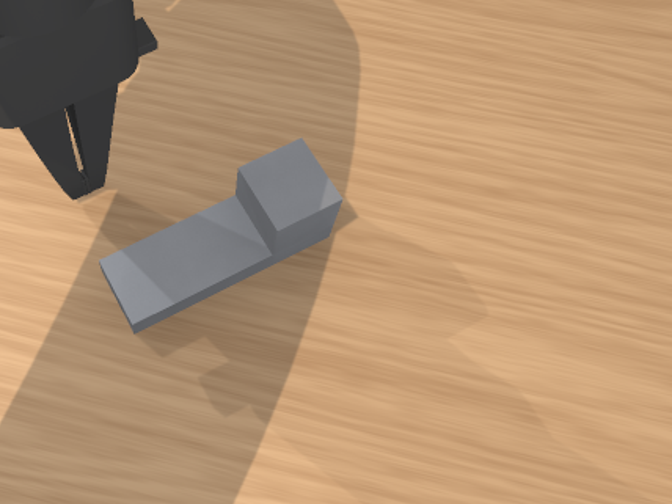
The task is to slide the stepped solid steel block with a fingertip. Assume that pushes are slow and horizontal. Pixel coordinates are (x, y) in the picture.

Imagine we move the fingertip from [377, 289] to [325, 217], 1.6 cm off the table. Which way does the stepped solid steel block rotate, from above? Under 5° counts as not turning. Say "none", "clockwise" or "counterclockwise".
counterclockwise

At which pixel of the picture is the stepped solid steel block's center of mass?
[241, 229]

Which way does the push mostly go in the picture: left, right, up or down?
up
